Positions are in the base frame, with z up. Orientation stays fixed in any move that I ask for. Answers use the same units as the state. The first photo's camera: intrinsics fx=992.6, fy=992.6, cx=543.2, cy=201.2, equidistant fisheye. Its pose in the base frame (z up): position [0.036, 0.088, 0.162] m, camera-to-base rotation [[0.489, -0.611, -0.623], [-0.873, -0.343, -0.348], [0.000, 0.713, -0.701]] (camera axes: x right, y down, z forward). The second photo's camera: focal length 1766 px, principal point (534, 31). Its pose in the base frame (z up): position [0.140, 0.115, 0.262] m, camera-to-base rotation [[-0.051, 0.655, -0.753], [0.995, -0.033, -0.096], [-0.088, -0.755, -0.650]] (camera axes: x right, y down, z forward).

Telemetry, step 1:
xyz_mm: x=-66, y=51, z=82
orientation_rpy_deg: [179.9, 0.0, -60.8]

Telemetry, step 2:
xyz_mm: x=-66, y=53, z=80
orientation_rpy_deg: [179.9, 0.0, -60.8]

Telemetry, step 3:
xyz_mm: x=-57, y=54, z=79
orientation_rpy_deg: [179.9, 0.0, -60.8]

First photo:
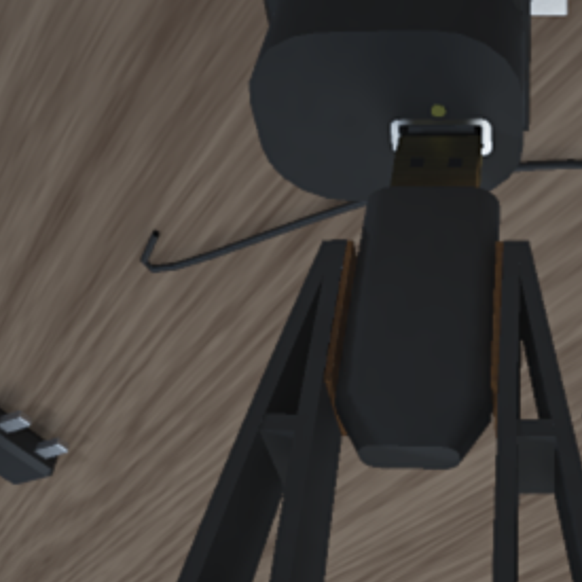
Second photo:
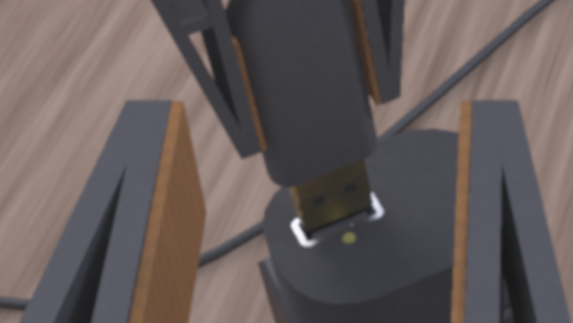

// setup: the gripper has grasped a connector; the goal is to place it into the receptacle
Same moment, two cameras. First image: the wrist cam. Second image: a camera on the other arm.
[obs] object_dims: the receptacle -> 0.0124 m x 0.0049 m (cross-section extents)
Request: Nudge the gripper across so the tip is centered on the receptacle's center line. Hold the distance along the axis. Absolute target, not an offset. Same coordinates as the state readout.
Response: x=-57, y=54, z=79

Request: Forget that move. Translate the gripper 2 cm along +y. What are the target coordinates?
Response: x=-57, y=74, z=79

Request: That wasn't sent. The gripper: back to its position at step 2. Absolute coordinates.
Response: x=-66, y=53, z=80
